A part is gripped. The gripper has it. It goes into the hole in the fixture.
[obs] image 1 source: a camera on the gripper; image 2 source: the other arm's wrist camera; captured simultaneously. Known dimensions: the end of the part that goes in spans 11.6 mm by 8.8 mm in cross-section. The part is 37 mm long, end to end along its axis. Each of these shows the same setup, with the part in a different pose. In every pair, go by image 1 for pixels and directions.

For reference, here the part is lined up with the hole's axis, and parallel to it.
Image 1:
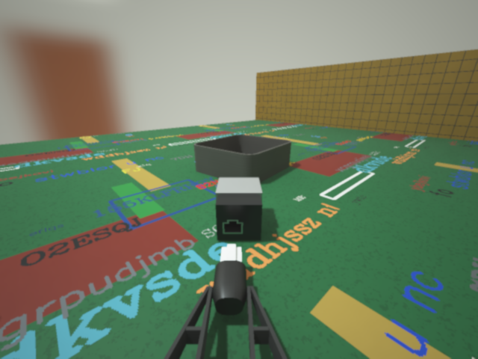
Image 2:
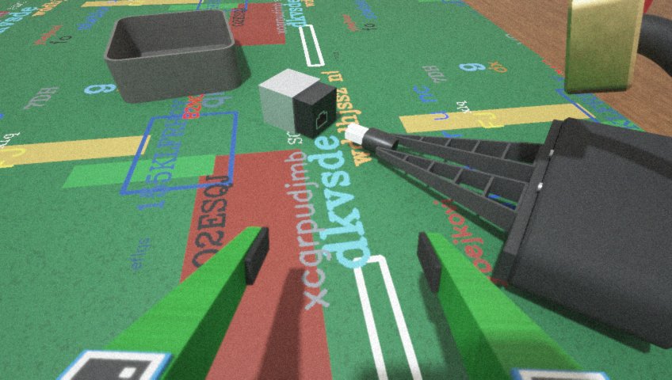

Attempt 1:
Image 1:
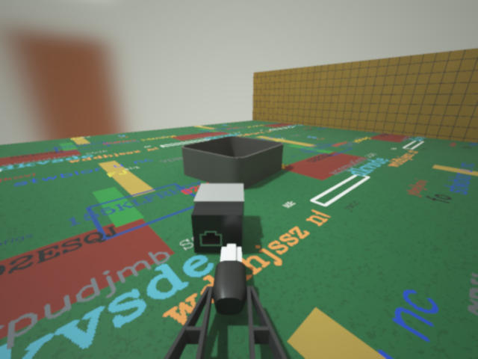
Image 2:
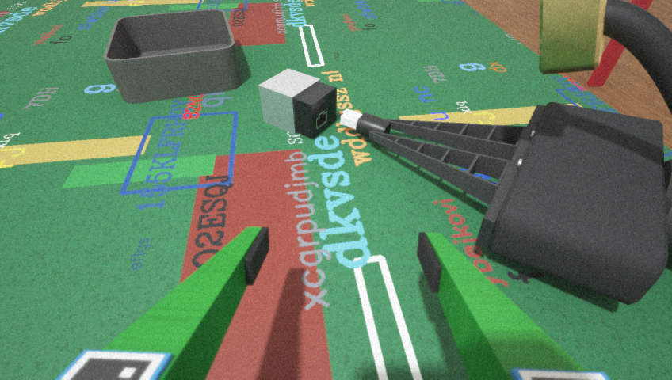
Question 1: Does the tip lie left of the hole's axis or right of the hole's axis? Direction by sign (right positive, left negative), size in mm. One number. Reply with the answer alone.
13.8
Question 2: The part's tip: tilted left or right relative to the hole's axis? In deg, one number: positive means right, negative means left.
0
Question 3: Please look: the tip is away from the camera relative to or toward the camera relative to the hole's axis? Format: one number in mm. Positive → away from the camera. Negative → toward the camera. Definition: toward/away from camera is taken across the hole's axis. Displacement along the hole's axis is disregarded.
-2.2
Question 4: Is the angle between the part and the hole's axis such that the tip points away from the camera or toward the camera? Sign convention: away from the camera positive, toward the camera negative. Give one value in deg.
0

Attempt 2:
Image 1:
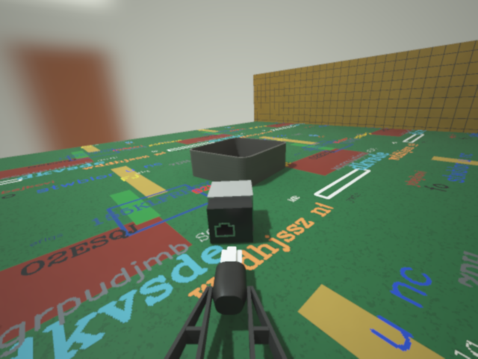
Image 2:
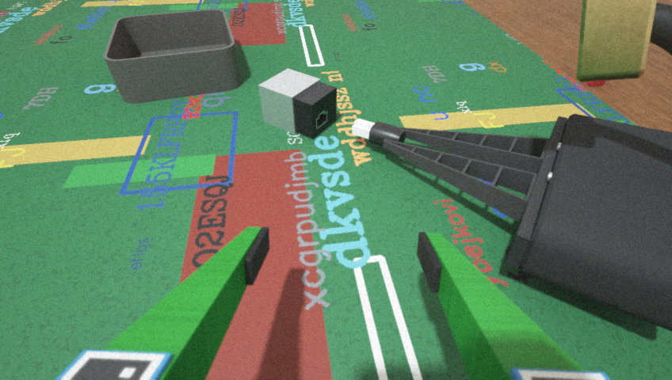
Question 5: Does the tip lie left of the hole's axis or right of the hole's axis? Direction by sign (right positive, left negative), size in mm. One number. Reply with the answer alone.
5.9
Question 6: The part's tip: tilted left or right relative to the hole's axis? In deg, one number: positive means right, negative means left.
1
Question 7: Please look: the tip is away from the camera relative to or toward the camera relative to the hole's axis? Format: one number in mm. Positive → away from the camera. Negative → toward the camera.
-1.9
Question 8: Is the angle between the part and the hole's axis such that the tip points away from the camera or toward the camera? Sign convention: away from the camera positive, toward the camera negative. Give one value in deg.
4

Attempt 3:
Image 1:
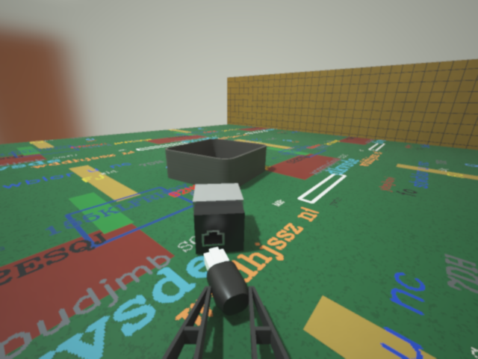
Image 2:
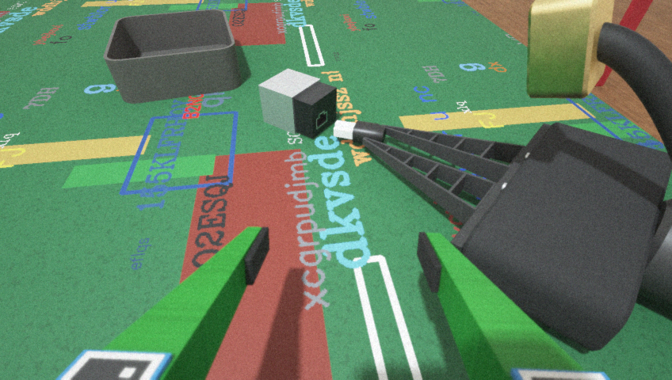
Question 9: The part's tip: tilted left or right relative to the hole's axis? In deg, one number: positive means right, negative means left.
-15
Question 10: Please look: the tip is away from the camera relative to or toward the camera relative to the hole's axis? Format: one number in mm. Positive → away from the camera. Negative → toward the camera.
2.2
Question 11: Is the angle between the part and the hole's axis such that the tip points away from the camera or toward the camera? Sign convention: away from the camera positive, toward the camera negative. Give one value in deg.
2

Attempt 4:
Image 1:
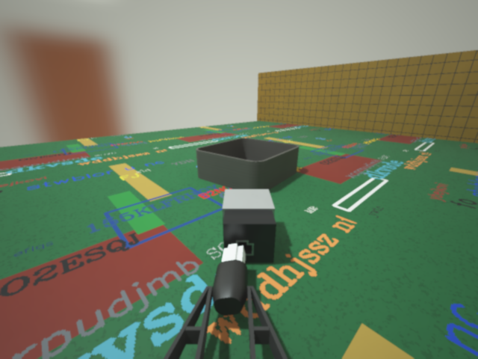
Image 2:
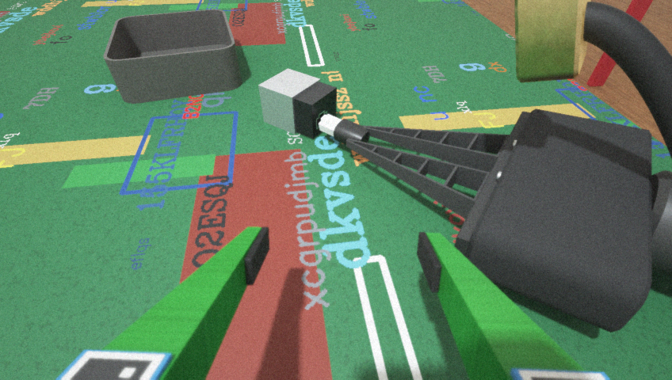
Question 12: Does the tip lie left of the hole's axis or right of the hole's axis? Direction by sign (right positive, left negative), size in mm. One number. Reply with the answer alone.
-4.5
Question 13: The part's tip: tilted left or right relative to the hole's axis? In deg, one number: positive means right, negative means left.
4
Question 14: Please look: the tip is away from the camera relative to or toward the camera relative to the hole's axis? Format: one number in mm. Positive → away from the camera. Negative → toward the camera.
-2.6
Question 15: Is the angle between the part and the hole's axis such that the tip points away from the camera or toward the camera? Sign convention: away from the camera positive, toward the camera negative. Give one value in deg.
0

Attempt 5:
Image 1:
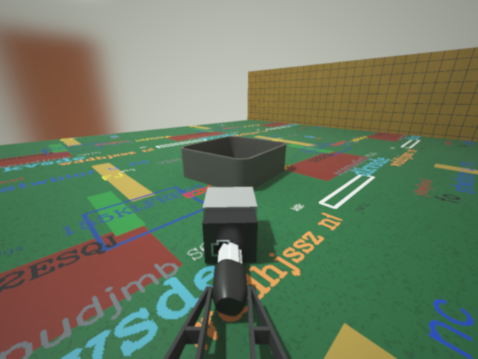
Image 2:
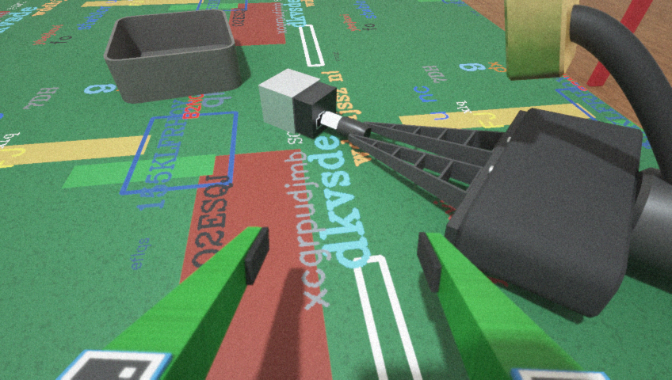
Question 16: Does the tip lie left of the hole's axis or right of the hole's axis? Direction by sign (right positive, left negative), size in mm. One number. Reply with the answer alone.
4.1
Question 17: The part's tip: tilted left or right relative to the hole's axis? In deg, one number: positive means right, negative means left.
0
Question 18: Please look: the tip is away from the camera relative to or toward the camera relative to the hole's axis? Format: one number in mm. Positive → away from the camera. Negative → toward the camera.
0.1
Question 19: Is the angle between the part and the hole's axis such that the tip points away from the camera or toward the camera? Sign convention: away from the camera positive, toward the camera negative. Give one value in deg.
-1
